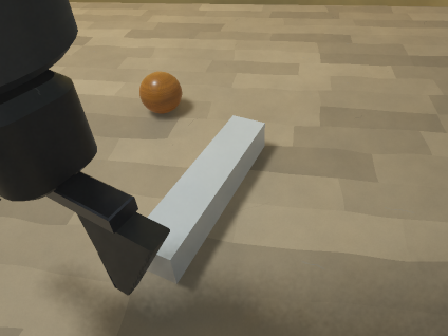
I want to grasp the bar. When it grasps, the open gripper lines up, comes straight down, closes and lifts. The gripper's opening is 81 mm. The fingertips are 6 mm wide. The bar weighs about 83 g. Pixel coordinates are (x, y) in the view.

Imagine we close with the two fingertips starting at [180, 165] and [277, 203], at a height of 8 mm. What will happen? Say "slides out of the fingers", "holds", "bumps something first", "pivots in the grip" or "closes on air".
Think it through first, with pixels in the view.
Way in: clear.
The fingers overlap it by 16 mm from their tips.
Width at the pads: 28 mm
Once gripped, the pads press on it head-on.
Weight: about 83 g
Center of mass: [210, 183], 9 mm horizontally from the middle of where it's gripped
The pads can hold that.
Answer: holds
